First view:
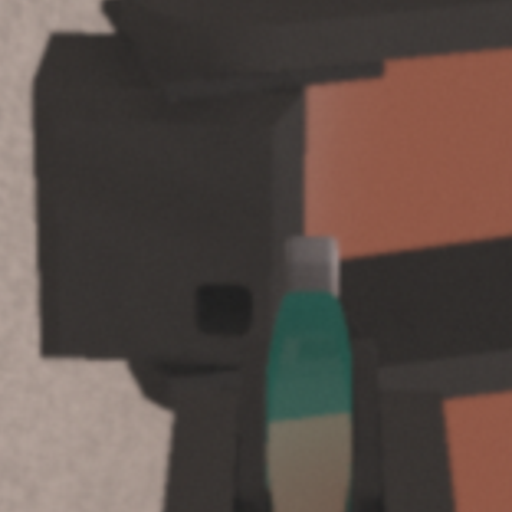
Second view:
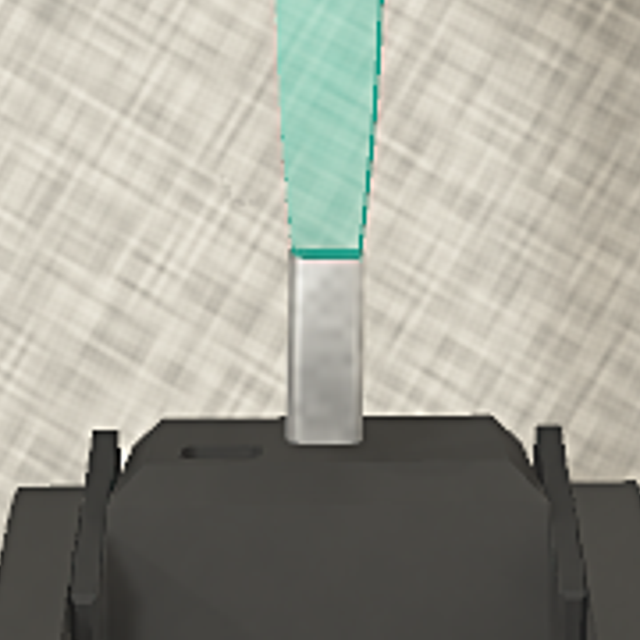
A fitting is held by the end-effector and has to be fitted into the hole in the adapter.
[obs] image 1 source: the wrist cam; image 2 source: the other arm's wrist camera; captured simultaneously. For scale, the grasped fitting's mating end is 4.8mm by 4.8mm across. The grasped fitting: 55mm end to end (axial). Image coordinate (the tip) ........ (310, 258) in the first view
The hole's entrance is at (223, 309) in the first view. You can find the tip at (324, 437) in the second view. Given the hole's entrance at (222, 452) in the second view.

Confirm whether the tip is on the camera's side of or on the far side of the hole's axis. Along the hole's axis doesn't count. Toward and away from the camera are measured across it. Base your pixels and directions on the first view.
Camera's side
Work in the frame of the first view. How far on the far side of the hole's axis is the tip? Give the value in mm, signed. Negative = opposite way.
-7.7
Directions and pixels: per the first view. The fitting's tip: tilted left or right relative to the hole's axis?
Left
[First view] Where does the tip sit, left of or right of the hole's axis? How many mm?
Right, 7.4 mm
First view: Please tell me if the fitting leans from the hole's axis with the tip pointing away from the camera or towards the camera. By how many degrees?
Away, 1 degree
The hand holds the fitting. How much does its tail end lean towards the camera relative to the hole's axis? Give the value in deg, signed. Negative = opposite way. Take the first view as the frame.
+1
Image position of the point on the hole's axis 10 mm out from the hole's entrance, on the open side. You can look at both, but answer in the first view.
(214, 360)
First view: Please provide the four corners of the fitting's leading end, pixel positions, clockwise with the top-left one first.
(284, 234), (337, 234), (337, 281), (285, 281)
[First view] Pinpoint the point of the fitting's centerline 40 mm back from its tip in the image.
(309, 477)
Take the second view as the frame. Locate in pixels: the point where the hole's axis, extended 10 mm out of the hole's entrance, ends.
(220, 303)
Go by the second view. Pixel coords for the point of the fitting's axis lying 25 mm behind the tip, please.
(328, 43)
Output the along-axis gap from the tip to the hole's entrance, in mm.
2.2 mm
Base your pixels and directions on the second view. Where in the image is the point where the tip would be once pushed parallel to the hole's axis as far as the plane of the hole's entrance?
(324, 471)
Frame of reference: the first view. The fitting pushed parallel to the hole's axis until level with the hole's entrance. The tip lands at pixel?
(312, 247)
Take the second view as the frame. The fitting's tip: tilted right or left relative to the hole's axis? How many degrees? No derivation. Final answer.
Left, 1 degree
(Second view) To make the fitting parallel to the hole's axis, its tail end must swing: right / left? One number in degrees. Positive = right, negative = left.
-1
